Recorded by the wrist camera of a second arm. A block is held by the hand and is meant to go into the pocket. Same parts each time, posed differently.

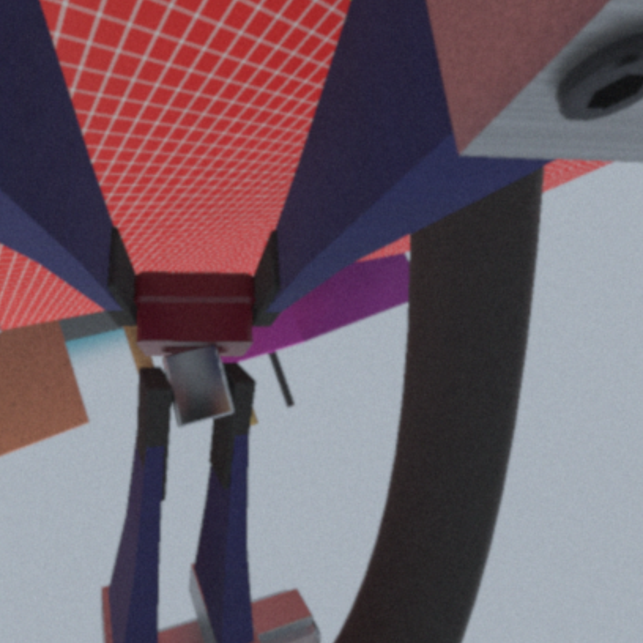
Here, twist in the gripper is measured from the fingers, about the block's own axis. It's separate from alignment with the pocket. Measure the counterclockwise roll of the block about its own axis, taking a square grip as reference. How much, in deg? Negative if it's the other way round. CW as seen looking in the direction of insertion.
15
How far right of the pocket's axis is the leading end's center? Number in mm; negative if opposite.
-2.0

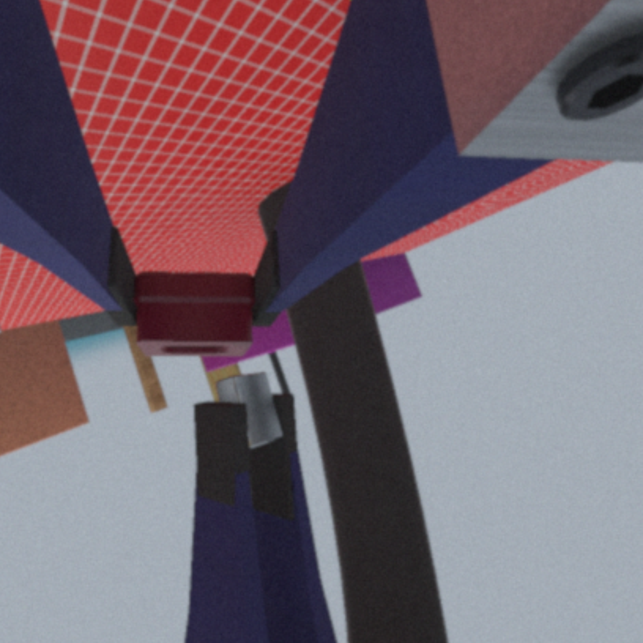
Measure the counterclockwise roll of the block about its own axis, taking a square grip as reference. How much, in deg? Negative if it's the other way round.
0
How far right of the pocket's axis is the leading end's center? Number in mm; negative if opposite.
16.2
